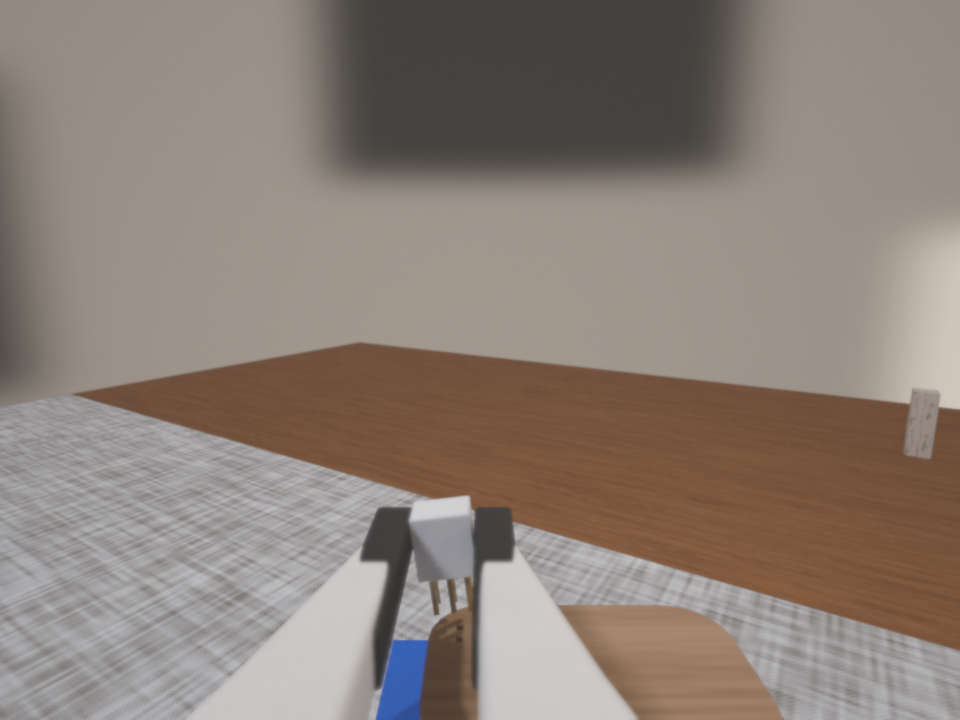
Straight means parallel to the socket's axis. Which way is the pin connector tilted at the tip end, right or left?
Right

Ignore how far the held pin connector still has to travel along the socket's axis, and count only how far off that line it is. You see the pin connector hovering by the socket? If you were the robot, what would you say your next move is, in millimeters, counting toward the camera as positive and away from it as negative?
+3.9 mm

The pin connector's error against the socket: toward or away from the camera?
Away

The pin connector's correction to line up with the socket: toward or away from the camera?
Toward

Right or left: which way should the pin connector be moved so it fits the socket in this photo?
right

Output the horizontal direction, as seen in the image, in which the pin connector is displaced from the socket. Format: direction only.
left

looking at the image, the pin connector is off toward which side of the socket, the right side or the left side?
the left side
